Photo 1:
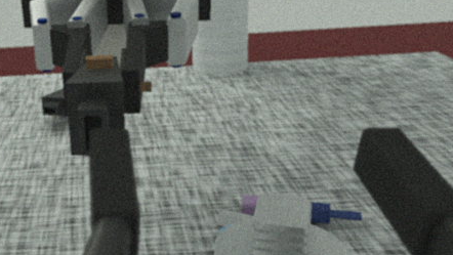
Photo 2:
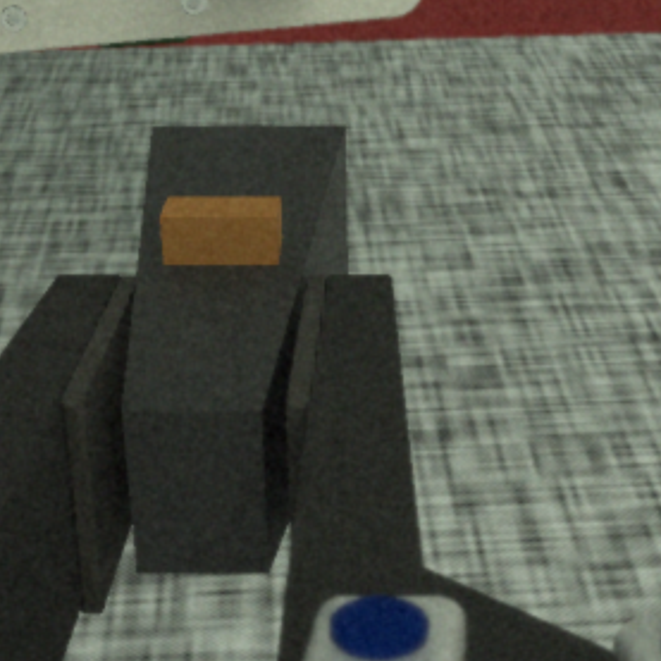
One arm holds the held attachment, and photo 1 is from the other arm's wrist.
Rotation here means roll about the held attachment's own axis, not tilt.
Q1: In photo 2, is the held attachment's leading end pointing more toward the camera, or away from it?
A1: Away

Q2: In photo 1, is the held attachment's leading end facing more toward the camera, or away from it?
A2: Toward

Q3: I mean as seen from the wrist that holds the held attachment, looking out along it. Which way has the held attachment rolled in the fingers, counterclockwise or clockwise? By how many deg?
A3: 0°
